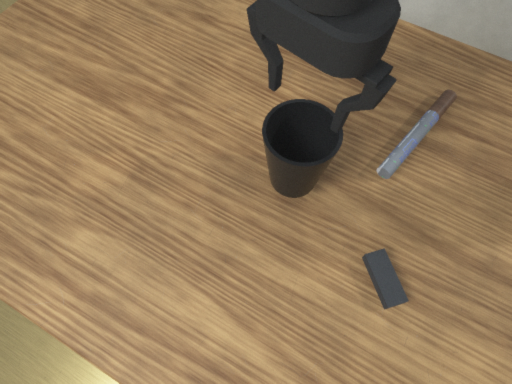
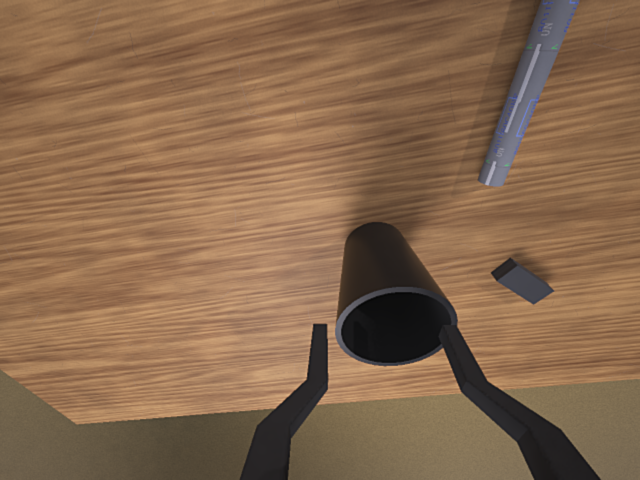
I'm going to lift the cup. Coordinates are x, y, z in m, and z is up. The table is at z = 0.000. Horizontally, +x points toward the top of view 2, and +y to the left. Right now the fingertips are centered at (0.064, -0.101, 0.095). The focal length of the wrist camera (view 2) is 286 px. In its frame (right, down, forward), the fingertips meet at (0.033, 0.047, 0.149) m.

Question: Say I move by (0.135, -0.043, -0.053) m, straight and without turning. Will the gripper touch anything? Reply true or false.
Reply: false

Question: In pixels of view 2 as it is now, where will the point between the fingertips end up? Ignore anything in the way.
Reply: (505, 12)

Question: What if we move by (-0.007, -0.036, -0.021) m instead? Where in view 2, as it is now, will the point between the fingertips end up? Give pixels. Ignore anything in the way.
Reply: (435, 308)

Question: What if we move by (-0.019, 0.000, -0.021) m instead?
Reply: (374, 321)

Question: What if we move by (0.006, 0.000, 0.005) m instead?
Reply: (387, 329)

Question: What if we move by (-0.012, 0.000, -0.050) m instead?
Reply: (368, 283)
